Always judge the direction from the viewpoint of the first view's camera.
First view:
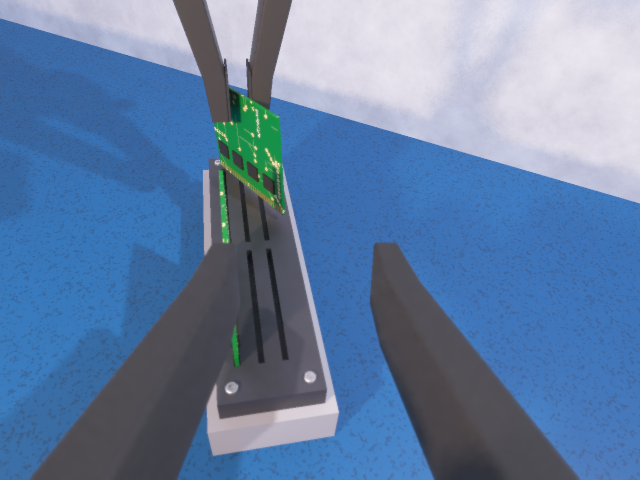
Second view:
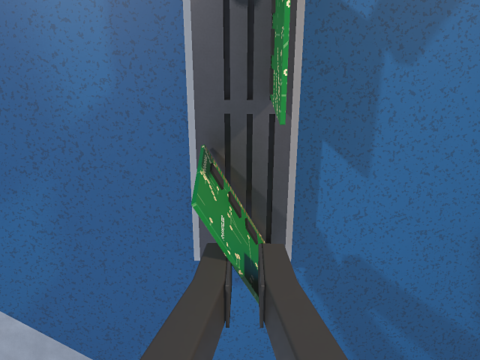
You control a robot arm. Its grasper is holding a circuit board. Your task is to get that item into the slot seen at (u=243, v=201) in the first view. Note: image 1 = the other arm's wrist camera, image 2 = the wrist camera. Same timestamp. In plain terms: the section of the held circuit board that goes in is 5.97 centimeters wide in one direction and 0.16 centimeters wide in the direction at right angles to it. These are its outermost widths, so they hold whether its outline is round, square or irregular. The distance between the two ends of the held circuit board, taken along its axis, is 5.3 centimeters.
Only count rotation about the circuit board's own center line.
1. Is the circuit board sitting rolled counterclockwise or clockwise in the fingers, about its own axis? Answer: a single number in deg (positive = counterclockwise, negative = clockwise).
29
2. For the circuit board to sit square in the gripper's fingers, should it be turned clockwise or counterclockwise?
Clockwise
